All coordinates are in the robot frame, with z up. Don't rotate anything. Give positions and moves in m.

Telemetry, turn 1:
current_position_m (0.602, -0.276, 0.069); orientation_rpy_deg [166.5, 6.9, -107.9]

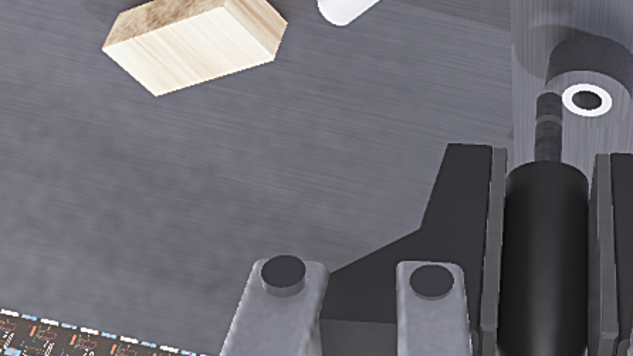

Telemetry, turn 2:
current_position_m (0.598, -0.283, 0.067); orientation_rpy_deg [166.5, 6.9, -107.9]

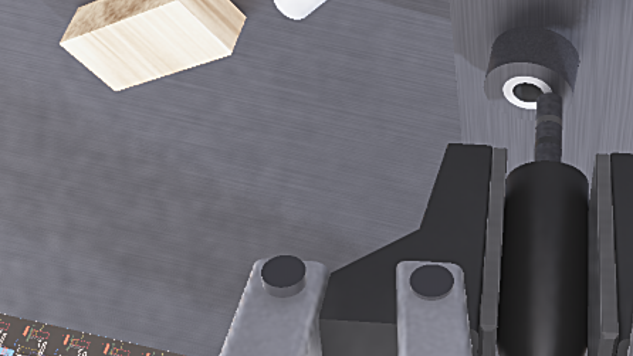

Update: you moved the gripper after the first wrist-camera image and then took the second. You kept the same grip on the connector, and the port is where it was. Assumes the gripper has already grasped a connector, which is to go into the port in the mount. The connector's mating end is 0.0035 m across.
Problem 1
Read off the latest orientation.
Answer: [166.5, 6.9, -107.9]
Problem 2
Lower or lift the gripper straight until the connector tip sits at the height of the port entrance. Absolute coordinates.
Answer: (0.598, -0.283, 0.067)
